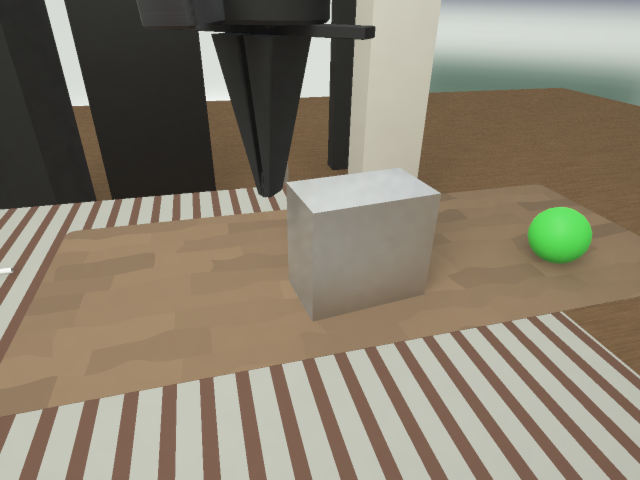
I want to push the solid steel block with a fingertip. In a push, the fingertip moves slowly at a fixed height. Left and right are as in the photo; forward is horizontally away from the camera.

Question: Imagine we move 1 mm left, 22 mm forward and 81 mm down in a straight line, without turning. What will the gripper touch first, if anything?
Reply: The solid steel block
